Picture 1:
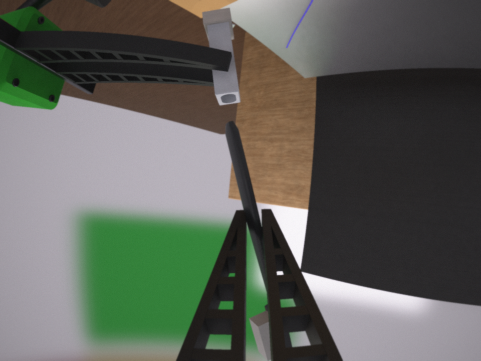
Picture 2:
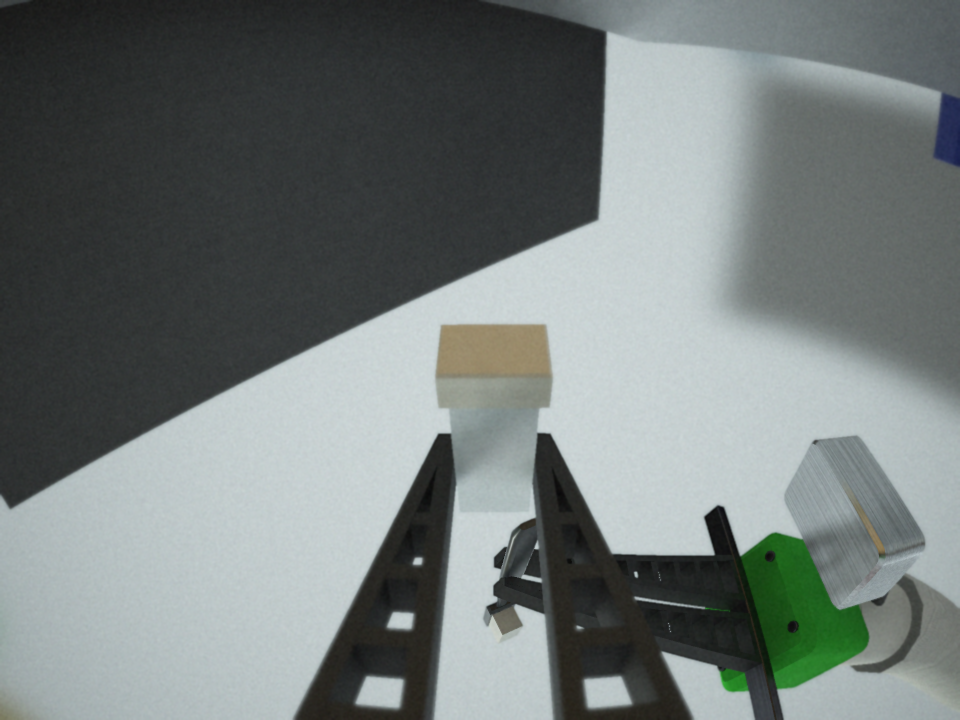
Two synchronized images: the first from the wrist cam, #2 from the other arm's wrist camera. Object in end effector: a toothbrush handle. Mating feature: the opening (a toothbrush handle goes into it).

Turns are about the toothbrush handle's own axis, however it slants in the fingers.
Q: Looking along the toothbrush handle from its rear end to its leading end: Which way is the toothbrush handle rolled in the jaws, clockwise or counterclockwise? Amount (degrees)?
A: clockwise, 27 degrees
